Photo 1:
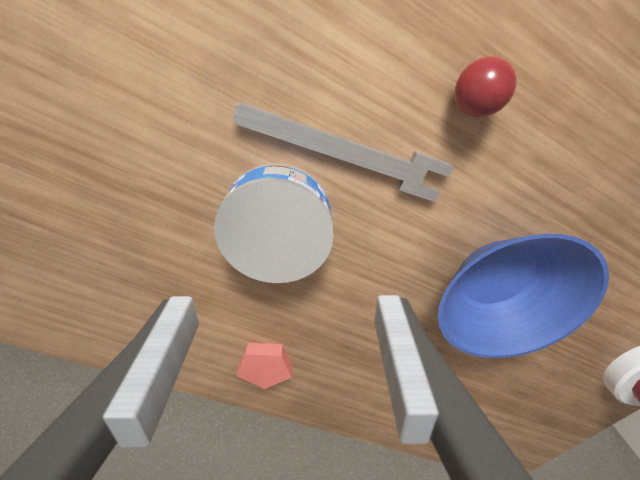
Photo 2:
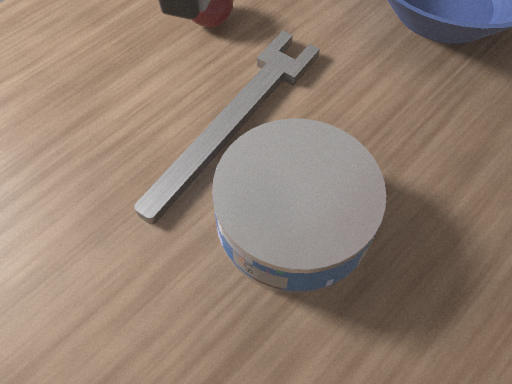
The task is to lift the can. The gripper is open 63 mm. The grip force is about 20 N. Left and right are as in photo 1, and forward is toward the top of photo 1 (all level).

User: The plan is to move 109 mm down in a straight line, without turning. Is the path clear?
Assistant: Yes
